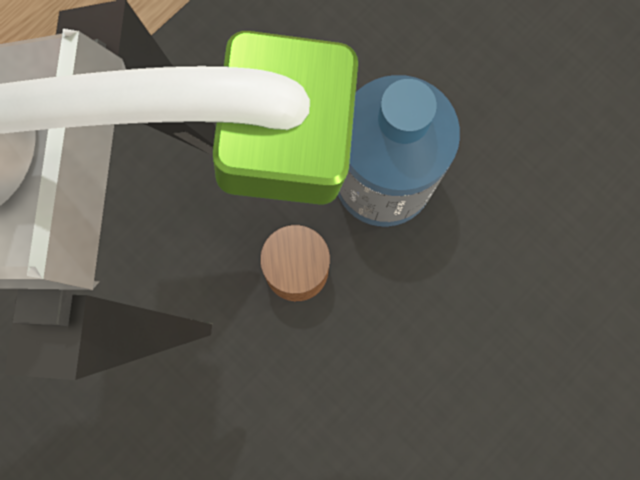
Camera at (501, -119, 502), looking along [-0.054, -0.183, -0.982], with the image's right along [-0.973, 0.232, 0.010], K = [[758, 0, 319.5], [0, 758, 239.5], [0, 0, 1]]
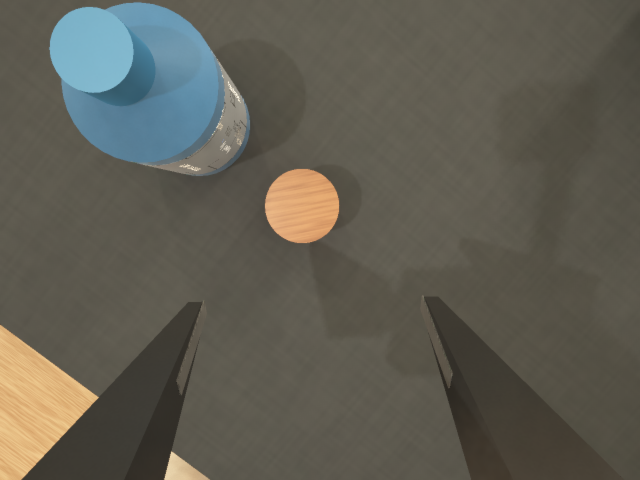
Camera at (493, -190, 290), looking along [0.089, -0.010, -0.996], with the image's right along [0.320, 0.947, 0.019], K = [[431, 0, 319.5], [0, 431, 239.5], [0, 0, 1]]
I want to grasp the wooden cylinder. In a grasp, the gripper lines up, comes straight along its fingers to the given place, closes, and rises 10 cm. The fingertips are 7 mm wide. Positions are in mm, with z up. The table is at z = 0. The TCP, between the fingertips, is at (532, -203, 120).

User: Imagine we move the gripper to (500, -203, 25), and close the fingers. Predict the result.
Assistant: It's held firmly, and lifts cleanly.

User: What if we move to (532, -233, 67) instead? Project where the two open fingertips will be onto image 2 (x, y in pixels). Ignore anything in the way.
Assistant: (176, 300) and (340, 297)

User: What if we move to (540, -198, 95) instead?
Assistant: (234, 306) and (421, 302)
